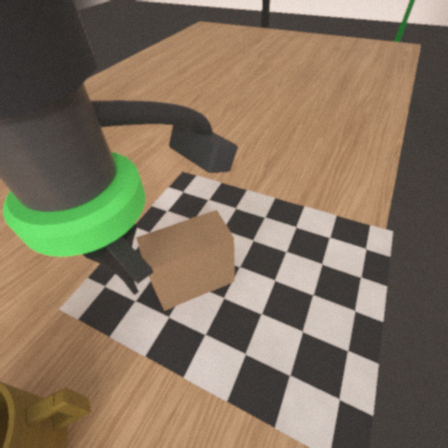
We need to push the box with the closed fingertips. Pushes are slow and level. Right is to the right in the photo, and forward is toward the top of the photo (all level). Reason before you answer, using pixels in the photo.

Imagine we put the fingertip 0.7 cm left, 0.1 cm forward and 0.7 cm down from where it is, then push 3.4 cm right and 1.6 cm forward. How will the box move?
Center of mass: (190, 261)
Path: (129, 292) to (167, 277)
Looking along the push, its line passes 1.9 cm right of the center of mass.
Pushing on the right turns it counterclockwise.
Answer: It slides, and turns counterclockwise by about 10° (seen from above).
